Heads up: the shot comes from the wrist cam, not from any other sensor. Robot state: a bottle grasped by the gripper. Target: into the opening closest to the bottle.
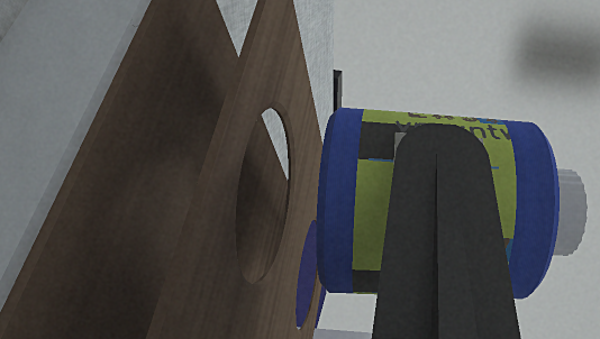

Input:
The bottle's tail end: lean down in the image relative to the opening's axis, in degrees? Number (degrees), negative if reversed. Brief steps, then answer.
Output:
Leading end at (329, 199)
50 mm back along its center line: (508, 209)
If it were straight, that would be at (510, 217)
The difference has a component of 8.0 px up in the image
At about 3.56 px/mm, that's 8.0 / 3.56 = 2.2 mm
Its tail end leans asin(2.2 / 50) = 3° that way, so its leading end points down in the image
=> -3

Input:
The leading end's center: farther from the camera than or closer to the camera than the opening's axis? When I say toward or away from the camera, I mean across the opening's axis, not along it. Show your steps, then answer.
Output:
Leading end at (329, 199), opening at (271, 196)
Gap along the axis ≈ 19.0 mm
Pushed straight in, it lands at (257, 192)
Its miss has a component of 14.0 px closer to the camera
Scale that way ≈ 1.07 px/mm
Offset = 14.0 / 1.07 = 13.1 mm
=> Closer

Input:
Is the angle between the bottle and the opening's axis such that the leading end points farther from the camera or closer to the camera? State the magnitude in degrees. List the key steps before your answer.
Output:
Leading end at (329, 199)
50 mm back along its center line: (508, 209)
If it were straight, that would be at (510, 217)
The difference has a component of 1.9 px farther from the camera
At about 0.93 px/mm, that's 1.9 / 0.93 = 2.0 mm
Its tail end leans asin(2.0 / 50) = 2° that way, so its leading end points closer to the camera
=> 2° closer

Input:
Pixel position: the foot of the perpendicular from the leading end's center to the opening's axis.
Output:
(335, 202)
